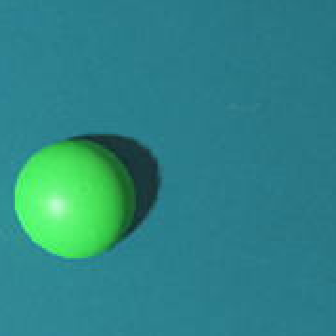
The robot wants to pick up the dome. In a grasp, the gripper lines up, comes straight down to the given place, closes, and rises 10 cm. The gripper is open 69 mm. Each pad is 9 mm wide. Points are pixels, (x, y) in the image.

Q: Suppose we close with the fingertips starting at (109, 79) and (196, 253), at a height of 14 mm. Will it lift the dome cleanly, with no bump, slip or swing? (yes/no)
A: no
